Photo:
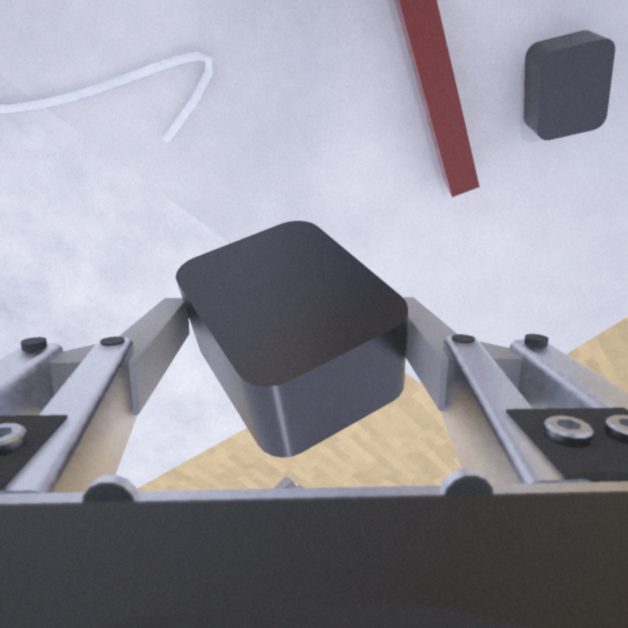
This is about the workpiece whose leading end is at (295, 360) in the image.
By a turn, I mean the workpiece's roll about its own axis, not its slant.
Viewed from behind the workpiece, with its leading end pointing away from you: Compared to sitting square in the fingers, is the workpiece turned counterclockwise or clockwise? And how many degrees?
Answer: counterclockwise, 28.8°
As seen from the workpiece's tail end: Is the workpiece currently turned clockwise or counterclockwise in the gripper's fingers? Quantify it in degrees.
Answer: counterclockwise, 28.8°
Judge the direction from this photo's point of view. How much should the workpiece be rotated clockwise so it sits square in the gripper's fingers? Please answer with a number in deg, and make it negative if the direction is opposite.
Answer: 28.8
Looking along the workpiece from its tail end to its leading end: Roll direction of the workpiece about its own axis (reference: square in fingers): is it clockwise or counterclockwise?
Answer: counterclockwise
